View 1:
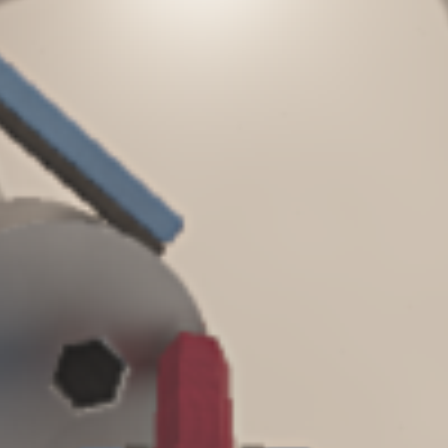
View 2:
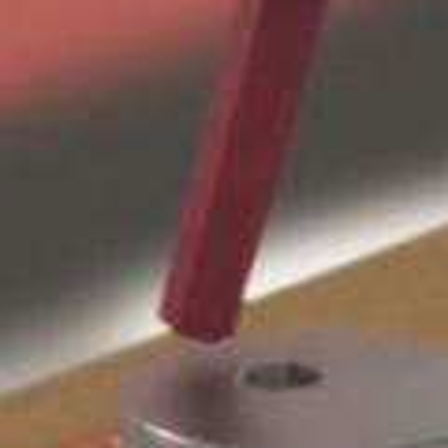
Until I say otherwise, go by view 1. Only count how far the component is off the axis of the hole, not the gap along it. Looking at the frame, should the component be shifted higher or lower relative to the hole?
Lower
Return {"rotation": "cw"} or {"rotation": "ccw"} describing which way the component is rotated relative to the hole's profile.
{"rotation": "cw"}
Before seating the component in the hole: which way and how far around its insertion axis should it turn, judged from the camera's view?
counterclockwise 17°
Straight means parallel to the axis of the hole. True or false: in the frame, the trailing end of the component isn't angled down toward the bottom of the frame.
False
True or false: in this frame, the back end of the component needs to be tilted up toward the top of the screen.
True
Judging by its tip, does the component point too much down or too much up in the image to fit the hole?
up
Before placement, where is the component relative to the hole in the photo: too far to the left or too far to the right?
It's too far to the right.
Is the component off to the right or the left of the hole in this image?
The right
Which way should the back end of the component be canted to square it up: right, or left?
It should be canted right.
